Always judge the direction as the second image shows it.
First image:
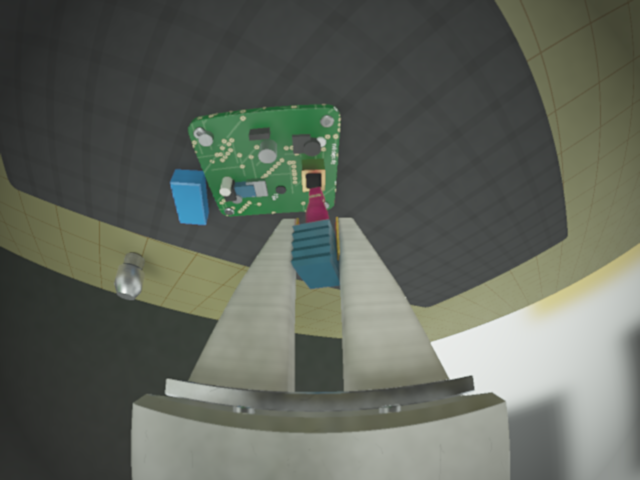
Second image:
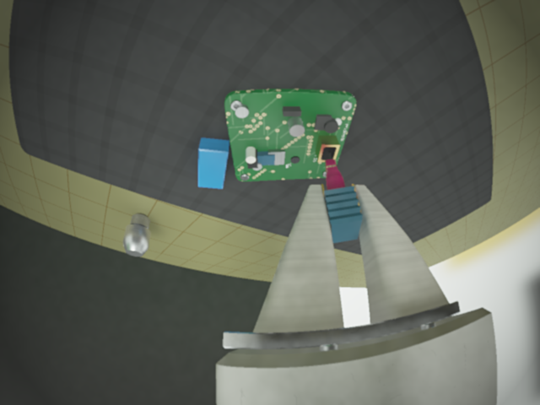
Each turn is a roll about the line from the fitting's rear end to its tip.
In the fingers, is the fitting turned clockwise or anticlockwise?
Anticlockwise
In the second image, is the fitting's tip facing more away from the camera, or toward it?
Away
